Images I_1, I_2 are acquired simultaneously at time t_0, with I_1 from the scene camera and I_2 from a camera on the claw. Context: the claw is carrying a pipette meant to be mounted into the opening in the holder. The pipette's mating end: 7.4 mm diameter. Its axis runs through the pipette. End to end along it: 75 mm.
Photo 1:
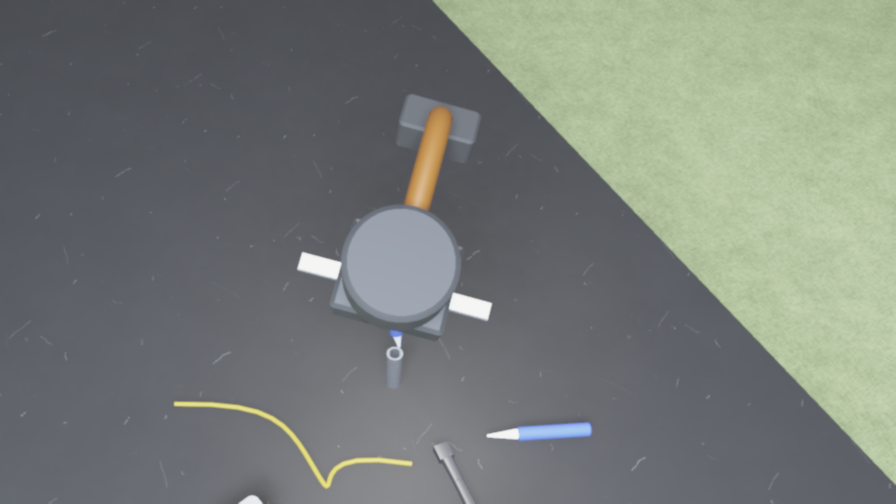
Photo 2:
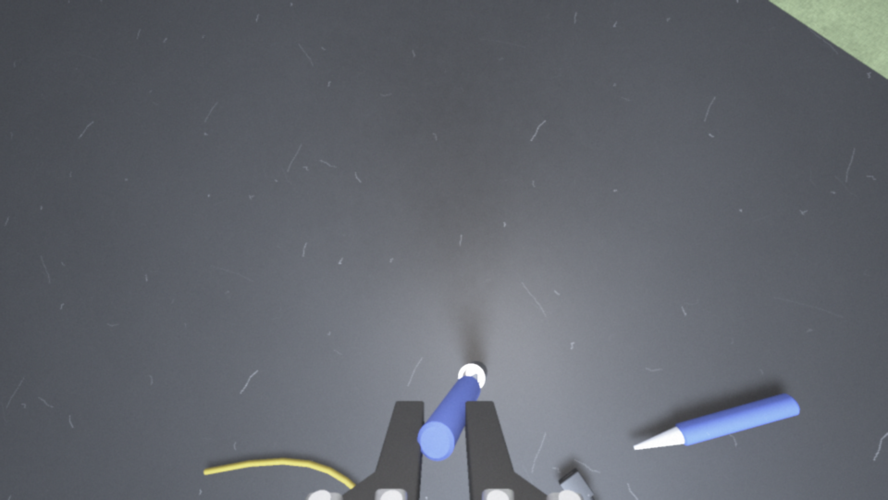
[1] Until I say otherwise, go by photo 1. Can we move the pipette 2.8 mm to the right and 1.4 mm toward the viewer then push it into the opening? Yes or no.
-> No. That move goes the wrong way. Tilt the pipette's tail end 6.1° to the right and 7.9° away from the viewer, pivoting on its tip. Move the pipette 2.8 mm to the left and 1.4 mm toward the viewer. Then slide it straight in.
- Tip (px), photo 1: (399, 346)
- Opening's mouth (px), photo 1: (394, 353)
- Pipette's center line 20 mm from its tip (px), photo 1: (396, 333)
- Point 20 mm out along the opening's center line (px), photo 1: (395, 336)
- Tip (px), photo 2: (476, 374)
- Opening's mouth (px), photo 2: (471, 377)
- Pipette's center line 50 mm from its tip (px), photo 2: (454, 411)
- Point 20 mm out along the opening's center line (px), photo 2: (467, 381)
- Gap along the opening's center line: 6.4 mm
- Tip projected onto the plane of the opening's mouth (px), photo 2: (477, 373)
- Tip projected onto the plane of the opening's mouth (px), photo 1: (398, 352)
